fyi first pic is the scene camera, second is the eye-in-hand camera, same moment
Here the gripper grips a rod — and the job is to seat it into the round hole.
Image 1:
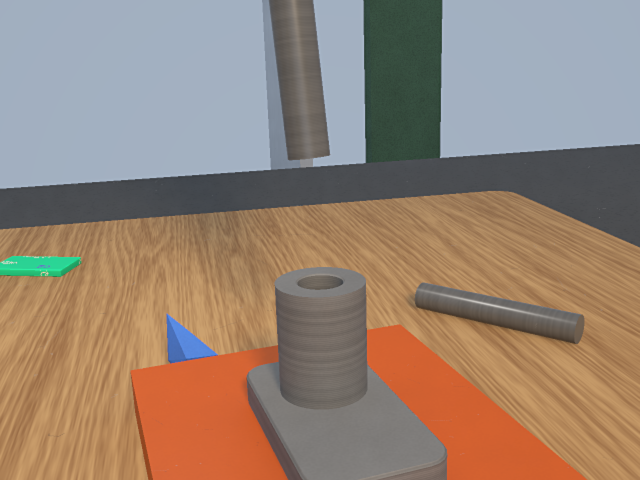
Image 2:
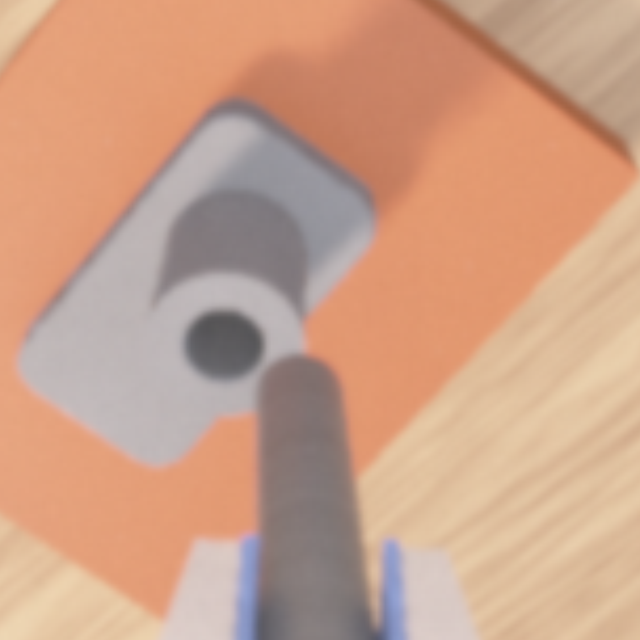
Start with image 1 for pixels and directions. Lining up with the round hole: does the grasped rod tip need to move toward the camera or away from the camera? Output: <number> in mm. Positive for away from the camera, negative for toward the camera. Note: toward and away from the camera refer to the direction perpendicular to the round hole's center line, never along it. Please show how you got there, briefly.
Image 1: leading end at (309, 157), round hole at (320, 281)
Image 2: leading end at (299, 396), round hole at (224, 346)
Let g be the gap along the axis, d the offset away from image 1's camera, and s the offset to the right in image 1
s ≈ -2.1 mm
In image 1 it looks 39.0 mm out along the axis: 0.94 g + 0.33 d = 39.0
In image 2 it looks 12.0 mm across the axis (right is positive): 0.76 d + 0.65 s = 12.0
Solving: g = 35.3 mm, d = 17.6 mm
Final answer: -17.6

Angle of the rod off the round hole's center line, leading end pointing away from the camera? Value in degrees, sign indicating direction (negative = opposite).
-6

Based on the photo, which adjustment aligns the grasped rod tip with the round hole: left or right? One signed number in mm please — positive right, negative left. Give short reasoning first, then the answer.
Leading end at (309, 157), round hole at (320, 281)
Gap along the axis ≈ 35.1 mm
Pushed straight in, it lands at (312, 263)
Its miss has a component of 6.7 px left
Scale that way ≈ 3.16 px/mm
Offset = 6.7 / 3.16 = 2.1 mm
Final answer: 2.1

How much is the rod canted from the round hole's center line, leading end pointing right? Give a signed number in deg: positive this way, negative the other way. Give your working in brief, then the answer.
Leading end at (309, 157)
30 mm back along its center line: (297, 59)
If it were straight, that would be at (305, 59)
The difference has a component of 7.8 px left
At about 3.28 px/mm, that's 7.8 / 3.28 = 2.4 mm
Its tail end leans asin(2.4 / 30) = 5° that way, so its leading end points right
Final answer: 5
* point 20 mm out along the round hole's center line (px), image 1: (318, 217)
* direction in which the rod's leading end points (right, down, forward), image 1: [0.11, 0.98, 0.18]
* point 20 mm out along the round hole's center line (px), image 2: (217, 408)
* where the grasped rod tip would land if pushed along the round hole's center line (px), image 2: (302, 287)

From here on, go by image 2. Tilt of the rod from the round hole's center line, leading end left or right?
left

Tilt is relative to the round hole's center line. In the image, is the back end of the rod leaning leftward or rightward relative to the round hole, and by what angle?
Rightward, 2°
